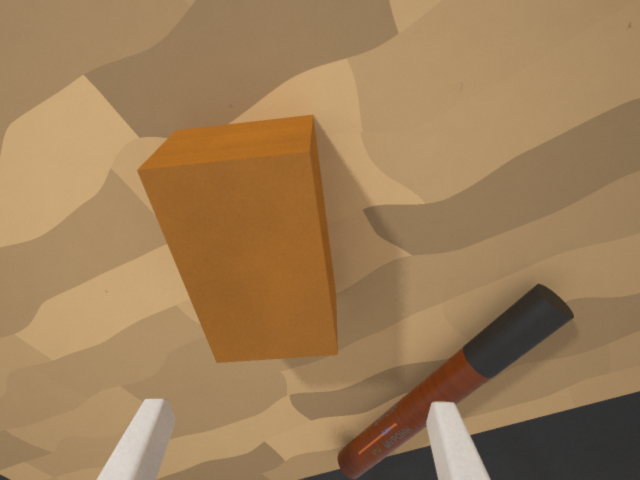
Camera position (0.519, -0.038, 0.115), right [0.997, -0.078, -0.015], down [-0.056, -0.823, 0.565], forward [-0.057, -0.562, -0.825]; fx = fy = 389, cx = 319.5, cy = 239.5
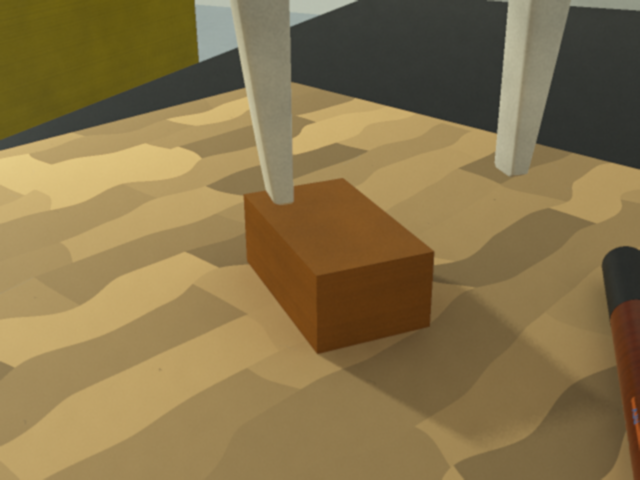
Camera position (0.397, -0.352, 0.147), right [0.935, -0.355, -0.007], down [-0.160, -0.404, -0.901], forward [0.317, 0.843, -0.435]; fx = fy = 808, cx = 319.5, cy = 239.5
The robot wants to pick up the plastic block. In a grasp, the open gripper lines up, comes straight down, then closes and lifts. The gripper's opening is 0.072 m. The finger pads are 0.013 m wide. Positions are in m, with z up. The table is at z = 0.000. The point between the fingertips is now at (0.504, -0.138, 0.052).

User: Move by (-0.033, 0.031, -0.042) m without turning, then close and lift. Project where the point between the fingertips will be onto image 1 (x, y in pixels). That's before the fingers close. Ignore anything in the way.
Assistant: (197, 239)

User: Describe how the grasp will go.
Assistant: A finger hits the plastic block on the way in.
